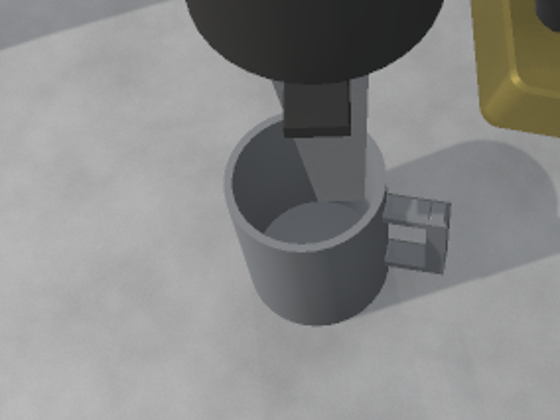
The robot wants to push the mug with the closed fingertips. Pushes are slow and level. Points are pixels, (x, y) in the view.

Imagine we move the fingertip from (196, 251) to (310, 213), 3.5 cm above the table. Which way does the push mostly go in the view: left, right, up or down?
right

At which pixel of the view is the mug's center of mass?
(327, 229)

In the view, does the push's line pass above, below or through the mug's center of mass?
Above it

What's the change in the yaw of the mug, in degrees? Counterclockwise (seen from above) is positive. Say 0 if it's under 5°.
-19
